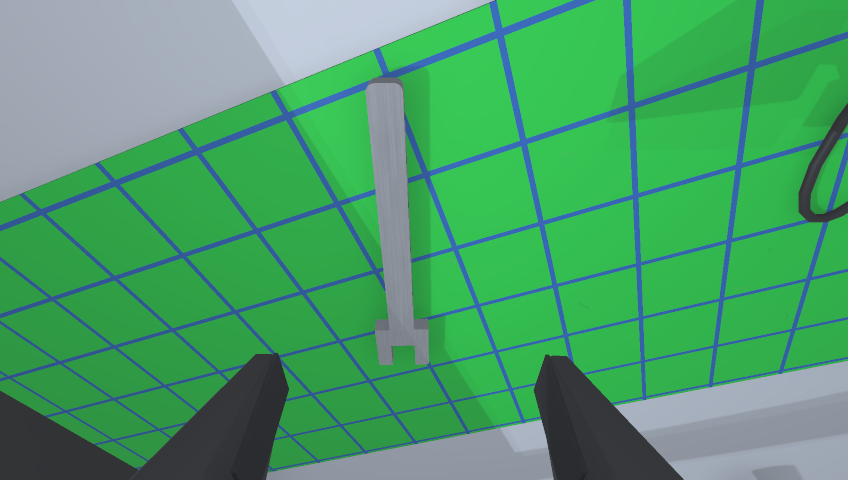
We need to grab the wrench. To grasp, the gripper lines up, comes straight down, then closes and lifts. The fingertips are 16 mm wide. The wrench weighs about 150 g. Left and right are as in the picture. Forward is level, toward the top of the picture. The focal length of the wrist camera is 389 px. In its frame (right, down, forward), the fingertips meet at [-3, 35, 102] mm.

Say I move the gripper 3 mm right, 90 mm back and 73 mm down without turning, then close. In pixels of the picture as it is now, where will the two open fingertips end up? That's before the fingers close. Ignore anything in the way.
[361, 356] and [482, 357]

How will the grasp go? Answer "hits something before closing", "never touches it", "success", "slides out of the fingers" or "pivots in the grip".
never touches it

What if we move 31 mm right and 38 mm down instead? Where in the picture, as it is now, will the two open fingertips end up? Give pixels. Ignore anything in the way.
[405, 274] and [600, 276]

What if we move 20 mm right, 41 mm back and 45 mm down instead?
[384, 338] and [544, 339]

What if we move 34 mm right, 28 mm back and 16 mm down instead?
[414, 380] and [610, 380]

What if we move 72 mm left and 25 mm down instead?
[72, 304] and [289, 306]
